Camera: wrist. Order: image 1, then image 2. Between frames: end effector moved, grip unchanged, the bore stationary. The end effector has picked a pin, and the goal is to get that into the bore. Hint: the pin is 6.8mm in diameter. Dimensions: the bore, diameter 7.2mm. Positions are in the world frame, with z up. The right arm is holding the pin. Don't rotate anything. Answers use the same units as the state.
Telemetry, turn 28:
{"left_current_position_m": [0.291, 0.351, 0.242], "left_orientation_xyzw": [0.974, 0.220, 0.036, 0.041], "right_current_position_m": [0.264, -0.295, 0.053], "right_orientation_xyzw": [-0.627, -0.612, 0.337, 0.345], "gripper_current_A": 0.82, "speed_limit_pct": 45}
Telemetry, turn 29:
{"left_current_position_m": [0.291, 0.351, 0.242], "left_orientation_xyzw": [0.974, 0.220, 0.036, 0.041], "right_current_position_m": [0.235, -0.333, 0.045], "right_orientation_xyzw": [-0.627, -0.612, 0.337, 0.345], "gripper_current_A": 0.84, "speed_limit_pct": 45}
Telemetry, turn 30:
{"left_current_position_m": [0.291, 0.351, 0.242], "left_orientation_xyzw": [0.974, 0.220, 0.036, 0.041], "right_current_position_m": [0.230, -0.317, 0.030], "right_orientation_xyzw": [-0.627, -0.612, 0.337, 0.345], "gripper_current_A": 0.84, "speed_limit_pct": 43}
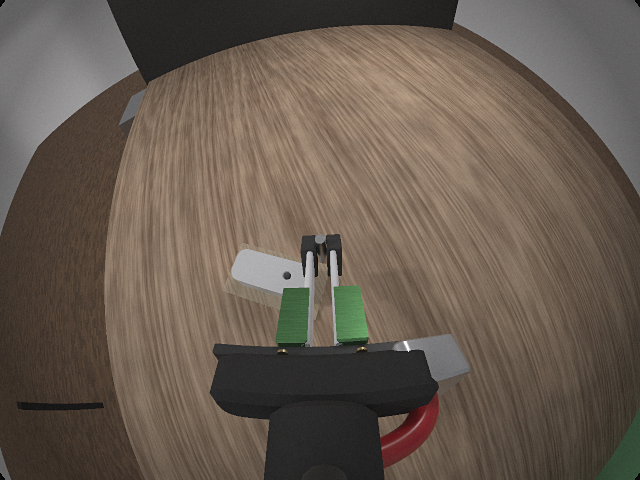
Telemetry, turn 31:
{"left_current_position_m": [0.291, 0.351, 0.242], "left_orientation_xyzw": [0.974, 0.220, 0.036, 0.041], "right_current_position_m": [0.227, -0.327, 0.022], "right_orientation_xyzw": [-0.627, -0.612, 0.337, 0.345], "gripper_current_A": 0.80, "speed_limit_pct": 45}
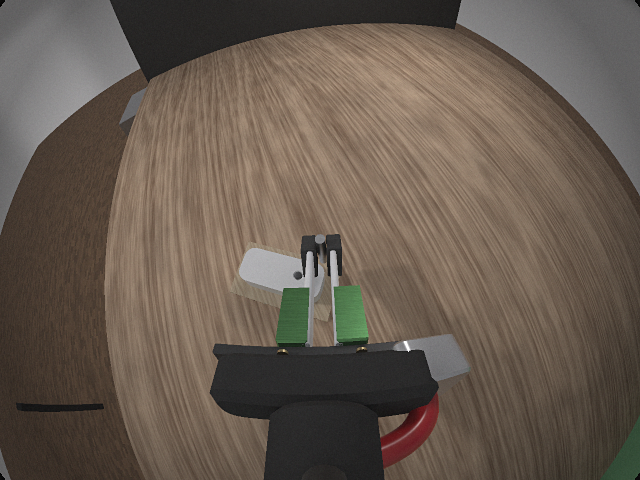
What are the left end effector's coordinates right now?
[0.291, 0.351, 0.242]
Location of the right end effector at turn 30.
[0.230, -0.317, 0.030]
